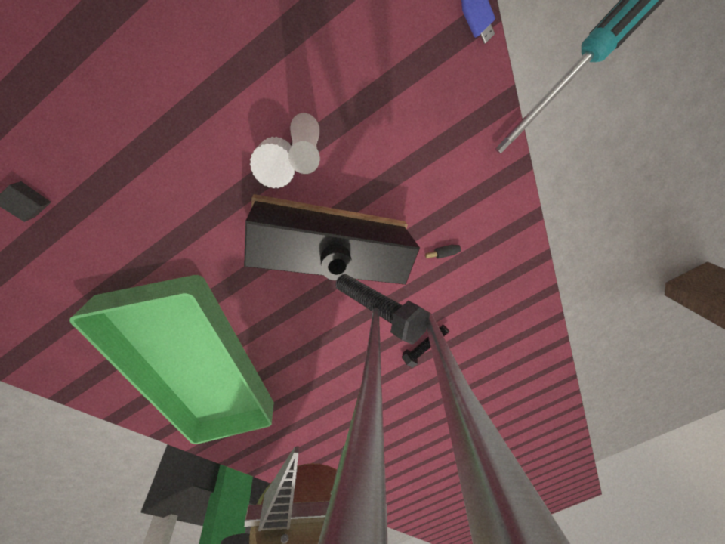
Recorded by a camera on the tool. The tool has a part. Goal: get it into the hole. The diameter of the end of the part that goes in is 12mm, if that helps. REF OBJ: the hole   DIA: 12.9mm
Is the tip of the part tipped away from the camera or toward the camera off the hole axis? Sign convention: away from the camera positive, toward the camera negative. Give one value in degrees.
4

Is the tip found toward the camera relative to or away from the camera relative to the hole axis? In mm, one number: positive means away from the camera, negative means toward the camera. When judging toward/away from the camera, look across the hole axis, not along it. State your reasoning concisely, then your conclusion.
Tip at (342, 281), hole at (337, 267)
Gap along the axis ≈ 12.6 mm
Pushed straight in, it lands at (340, 271)
Its miss has a component of 5.3 px away from the camera
Scale that way ≈ 1.22 px/mm
Offset = 5.3 / 1.22 = 4.3 mm
Answer: 4.3

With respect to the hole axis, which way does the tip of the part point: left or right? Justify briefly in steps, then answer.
Tip at (342, 281)
50 mm back along its center line: (397, 314)
If it were straight, that would be at (353, 337)
The difference has a component of 48.0 px right
At about 1.9 px/mm, that's 48.0 / 1.9 = 25.3 mm
Its back end leans asin(25.3 / 50) = 30° that way, so its tip points left
Answer: Left

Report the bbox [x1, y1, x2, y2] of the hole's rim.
[327, 258, 346, 274]

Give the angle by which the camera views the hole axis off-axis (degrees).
32°

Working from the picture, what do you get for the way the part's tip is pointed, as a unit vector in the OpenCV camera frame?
[-0.63, -0.32, 0.70]
